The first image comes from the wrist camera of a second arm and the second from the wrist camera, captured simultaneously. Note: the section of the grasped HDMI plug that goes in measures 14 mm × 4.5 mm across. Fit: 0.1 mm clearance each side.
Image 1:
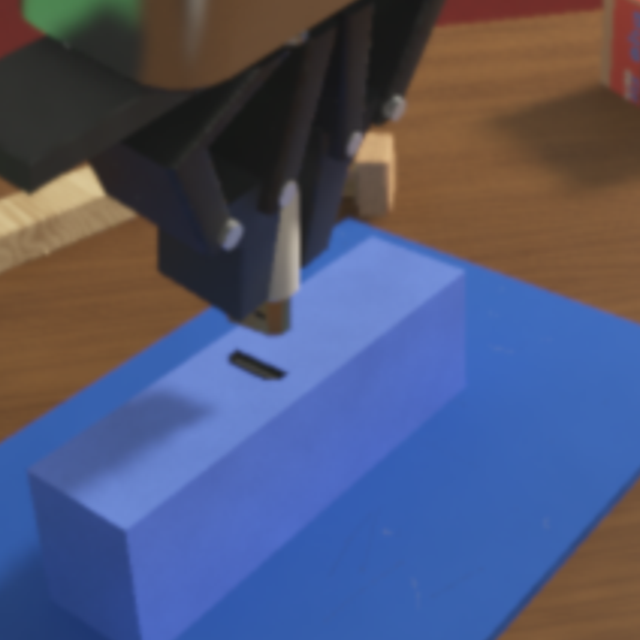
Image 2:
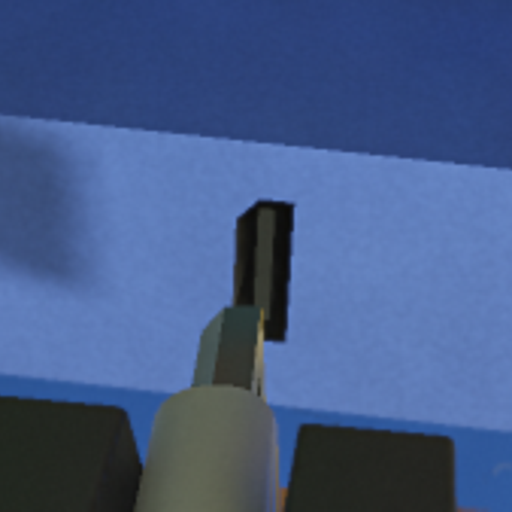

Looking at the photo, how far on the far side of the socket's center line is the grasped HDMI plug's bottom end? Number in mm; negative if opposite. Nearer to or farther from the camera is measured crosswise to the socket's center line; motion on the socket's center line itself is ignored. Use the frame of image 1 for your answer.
-0.8
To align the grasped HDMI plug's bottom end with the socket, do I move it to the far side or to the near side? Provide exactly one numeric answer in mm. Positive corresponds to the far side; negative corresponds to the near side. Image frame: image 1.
0.8
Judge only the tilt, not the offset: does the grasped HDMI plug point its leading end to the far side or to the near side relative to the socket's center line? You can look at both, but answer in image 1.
near side
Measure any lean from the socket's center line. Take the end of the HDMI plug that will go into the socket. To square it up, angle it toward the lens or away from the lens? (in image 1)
Away from the lens
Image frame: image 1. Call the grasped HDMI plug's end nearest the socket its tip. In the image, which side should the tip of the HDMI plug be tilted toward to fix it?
Right
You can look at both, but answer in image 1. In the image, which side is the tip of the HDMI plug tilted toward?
Left
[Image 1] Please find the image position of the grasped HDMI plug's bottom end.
(255, 325)
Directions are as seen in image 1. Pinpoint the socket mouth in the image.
(255, 366)
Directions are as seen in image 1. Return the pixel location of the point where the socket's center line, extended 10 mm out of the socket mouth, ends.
(251, 324)
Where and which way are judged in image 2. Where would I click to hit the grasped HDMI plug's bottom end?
(235, 380)
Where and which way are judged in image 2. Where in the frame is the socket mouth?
(262, 271)
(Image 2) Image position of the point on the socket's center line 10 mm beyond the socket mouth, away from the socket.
(237, 365)
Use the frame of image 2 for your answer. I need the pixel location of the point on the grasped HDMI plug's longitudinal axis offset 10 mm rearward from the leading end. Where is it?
(218, 498)
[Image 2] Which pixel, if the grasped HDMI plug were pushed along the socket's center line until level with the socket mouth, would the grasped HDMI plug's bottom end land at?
(260, 282)
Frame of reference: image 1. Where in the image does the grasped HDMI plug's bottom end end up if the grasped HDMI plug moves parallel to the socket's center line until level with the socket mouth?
(258, 368)
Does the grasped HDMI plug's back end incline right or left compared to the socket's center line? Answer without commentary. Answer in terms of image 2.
right
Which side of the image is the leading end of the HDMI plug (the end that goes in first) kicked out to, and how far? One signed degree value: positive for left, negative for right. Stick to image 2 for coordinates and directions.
5°
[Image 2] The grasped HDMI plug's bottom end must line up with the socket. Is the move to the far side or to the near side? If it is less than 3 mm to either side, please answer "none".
none
